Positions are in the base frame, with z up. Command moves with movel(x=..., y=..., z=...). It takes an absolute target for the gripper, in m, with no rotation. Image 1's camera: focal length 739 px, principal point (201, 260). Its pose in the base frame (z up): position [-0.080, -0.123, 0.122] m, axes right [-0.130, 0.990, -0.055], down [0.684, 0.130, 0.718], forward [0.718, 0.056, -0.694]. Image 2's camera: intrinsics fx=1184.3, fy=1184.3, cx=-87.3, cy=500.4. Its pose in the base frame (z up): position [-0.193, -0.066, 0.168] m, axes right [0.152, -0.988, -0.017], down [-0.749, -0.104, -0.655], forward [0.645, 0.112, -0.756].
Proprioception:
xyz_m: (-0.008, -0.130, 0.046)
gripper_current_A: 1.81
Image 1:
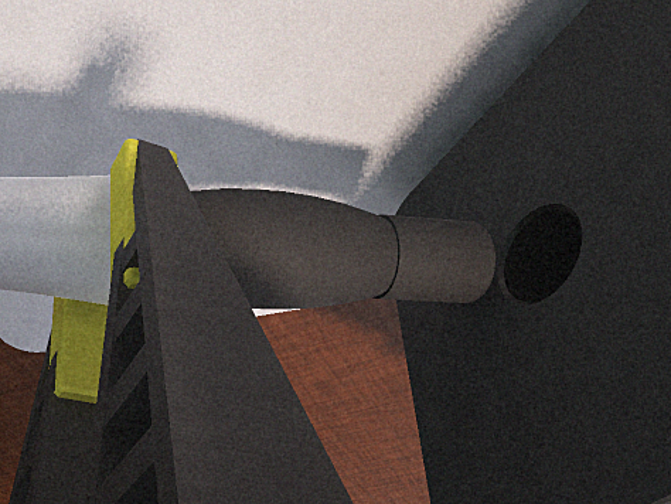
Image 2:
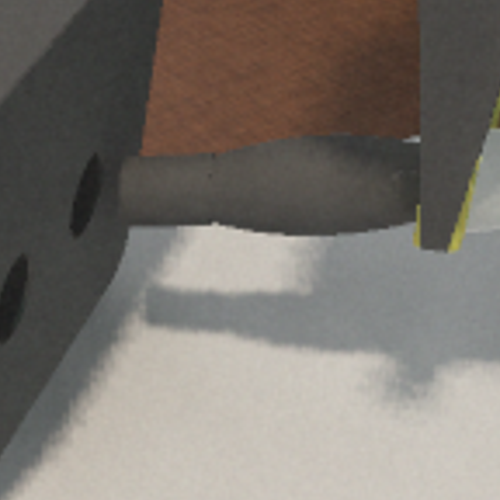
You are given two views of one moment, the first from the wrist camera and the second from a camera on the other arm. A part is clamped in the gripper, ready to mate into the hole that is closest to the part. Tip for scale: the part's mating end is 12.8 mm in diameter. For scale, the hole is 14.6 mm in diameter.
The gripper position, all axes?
(-0.008, -0.130, 0.046)
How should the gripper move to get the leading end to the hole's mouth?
movel(x=-0.015, y=-0.123, z=0.049)
